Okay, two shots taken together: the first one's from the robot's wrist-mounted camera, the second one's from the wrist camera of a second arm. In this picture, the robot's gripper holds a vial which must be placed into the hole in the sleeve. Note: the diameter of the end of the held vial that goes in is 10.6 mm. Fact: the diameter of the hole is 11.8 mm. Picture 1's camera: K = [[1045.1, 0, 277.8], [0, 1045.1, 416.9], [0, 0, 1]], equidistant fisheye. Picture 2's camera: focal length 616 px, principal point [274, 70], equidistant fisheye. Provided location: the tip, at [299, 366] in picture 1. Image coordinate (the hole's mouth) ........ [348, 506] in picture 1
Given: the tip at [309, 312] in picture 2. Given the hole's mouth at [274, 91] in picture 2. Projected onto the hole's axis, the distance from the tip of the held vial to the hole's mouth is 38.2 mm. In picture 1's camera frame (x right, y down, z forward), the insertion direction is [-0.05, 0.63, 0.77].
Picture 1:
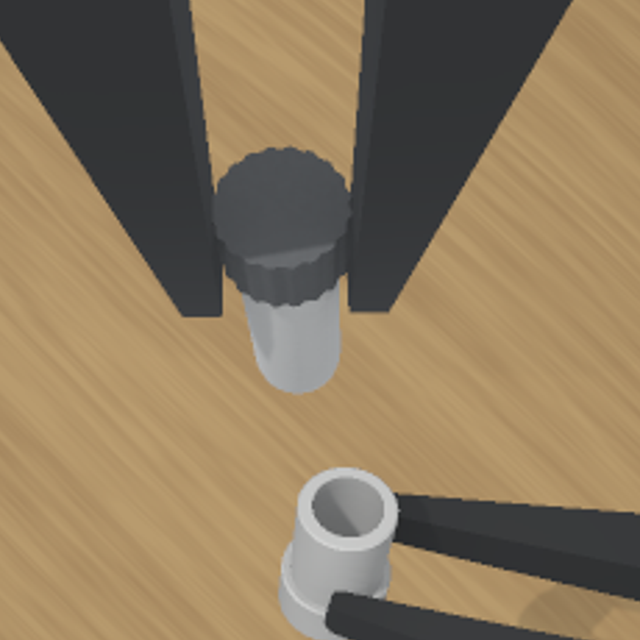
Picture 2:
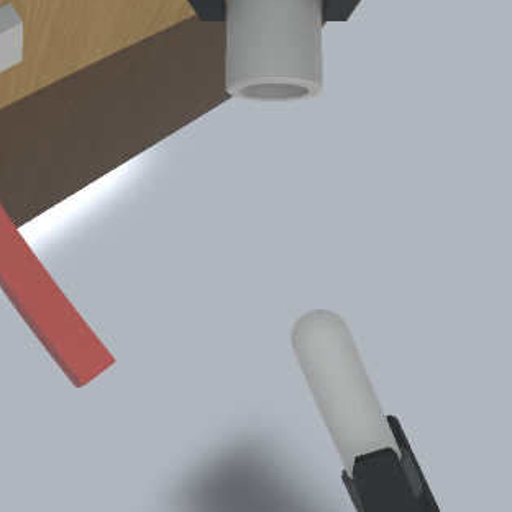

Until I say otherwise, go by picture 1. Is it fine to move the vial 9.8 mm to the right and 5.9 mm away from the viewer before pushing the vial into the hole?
No. Swing the vial's back end 3 degrees to the right and 22 degrees away from the viewer, pivoting on its tip. Then make that move, and push it straight in.
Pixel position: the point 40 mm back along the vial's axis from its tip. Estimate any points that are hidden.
[281, 213]
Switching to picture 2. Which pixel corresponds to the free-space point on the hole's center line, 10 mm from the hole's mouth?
[274, 150]
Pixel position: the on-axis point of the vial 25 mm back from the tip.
[359, 430]
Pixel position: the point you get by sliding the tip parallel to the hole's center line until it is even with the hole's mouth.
[308, 103]
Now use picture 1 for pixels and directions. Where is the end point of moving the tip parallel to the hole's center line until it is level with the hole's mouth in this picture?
[283, 528]
